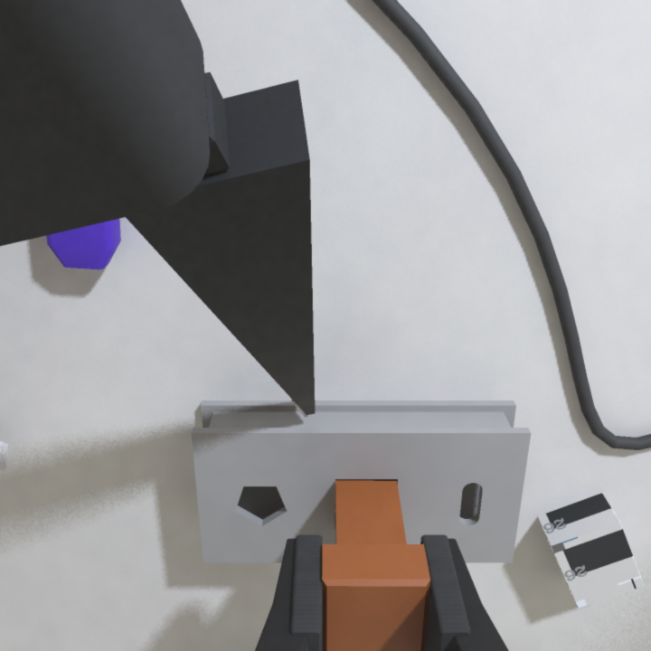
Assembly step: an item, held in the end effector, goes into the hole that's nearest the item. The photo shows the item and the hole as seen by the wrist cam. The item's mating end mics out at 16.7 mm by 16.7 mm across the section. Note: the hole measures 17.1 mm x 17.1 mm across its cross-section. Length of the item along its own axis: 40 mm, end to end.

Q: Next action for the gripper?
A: It's lined up and straight, so push it straight in.
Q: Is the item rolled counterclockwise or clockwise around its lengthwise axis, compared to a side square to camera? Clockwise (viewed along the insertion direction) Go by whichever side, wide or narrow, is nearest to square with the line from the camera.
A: Clockwise
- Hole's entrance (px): (365, 504)
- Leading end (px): (365, 505)
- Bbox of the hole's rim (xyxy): [335, 479, 397, 529]
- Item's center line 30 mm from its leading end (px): (372, 588)
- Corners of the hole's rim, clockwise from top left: (335, 479), (397, 479), (395, 529), (335, 529)
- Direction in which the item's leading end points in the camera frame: [0.00, -0.40, 0.92]
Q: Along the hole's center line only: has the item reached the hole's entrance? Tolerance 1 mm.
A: Yes
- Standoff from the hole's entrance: 0 mm
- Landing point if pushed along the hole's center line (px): (365, 504)
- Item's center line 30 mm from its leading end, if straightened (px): (372, 587)
